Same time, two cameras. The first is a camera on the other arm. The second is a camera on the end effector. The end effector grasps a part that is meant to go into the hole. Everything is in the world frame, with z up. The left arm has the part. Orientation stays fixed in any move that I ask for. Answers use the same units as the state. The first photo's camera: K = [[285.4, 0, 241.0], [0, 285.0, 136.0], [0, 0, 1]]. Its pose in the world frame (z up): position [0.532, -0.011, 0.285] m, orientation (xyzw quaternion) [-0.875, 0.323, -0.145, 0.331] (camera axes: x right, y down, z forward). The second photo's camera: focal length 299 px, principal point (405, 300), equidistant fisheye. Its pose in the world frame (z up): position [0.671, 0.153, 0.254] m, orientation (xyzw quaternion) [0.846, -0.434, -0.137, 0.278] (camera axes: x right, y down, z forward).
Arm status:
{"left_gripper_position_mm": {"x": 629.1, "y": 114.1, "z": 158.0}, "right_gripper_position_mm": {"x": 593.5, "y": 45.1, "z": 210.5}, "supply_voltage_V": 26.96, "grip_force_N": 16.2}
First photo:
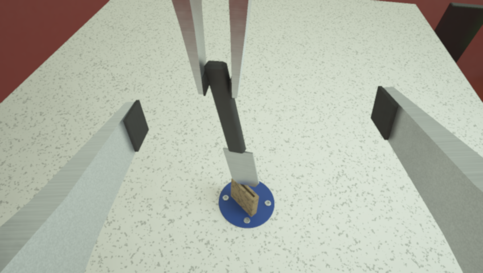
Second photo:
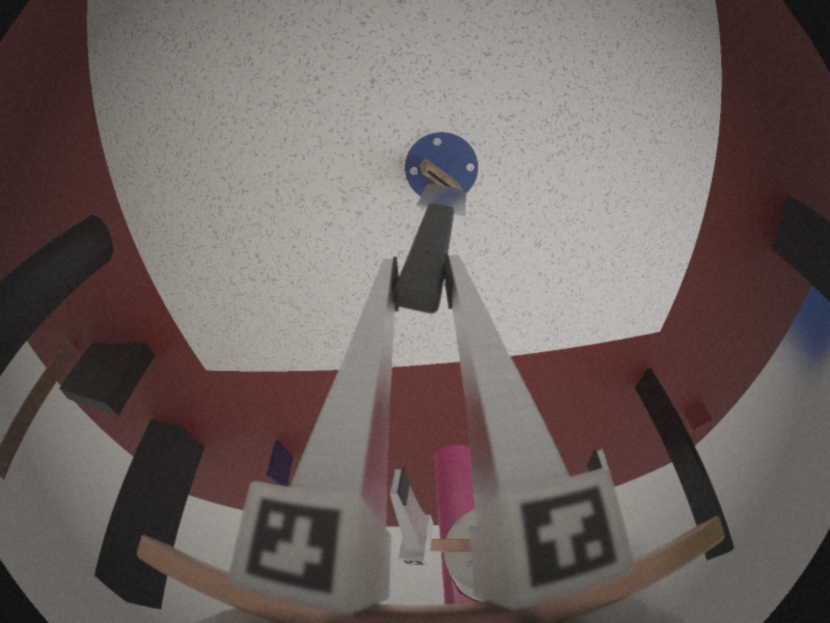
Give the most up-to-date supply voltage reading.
26.96 V
